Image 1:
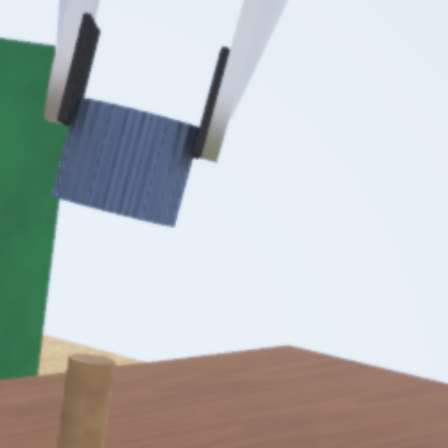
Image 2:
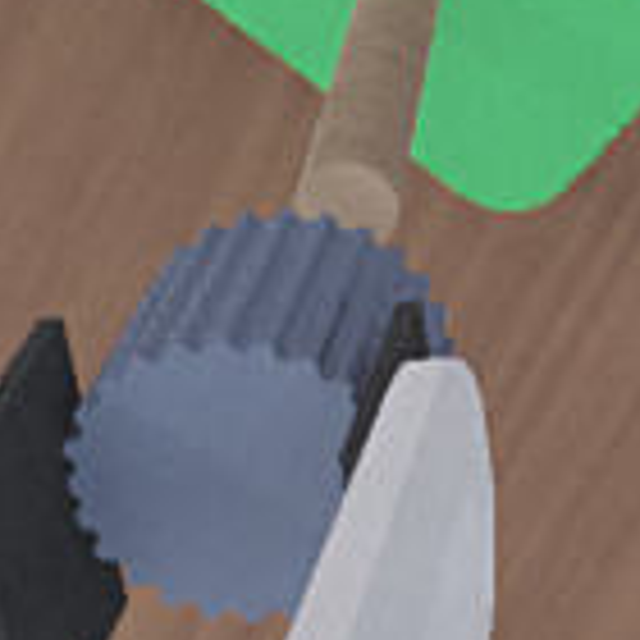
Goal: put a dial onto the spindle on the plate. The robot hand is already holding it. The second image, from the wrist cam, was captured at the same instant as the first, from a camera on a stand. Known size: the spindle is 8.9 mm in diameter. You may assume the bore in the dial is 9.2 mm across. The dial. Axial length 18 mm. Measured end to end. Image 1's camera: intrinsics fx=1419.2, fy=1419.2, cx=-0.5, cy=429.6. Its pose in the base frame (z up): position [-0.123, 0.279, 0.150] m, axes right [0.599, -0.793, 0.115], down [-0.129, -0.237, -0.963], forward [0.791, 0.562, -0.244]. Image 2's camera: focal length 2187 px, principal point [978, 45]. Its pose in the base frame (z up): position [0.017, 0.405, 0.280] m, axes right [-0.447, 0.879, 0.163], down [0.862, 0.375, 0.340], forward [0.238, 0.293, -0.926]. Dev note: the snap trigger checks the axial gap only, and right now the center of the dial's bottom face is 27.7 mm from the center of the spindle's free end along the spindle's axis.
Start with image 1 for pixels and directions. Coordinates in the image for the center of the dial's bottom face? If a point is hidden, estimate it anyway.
[112, 211]

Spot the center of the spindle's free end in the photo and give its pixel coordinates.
[91, 359]

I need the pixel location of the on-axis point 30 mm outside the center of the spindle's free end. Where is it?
[113, 198]

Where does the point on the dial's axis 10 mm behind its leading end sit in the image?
[127, 157]

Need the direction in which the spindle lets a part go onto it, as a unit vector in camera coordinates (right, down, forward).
[-0.11, 0.96, 0.24]

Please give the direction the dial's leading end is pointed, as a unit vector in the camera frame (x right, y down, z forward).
[-0.24, 0.95, 0.19]

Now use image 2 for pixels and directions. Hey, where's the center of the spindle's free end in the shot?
[345, 210]

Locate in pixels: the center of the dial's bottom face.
[300, 342]

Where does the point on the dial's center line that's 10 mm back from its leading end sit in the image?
[267, 417]

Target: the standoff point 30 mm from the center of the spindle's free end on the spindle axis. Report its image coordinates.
[303, 375]

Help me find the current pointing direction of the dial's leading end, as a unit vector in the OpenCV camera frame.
[-0.05, -0.41, 0.91]

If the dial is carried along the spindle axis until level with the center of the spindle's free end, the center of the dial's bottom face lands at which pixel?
[339, 194]

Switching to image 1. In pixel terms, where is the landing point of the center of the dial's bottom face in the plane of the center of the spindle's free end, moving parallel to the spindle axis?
[92, 360]

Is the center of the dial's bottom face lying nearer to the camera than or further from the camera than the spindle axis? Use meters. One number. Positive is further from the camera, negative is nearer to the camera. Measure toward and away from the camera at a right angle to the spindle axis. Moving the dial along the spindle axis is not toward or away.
-0.0015

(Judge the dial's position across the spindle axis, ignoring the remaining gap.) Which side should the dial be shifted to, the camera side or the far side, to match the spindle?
The far side, 1.5 mm.

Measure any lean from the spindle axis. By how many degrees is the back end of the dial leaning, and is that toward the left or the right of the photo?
7°, toward the right.

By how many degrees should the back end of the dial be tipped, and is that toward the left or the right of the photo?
7°, toward the left.

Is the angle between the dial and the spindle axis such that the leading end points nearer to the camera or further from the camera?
nearer

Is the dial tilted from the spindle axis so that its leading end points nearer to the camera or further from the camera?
nearer

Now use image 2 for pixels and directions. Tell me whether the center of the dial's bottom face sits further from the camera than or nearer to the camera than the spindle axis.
nearer

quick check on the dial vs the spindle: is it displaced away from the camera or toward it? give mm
toward the camera, 1.3 mm
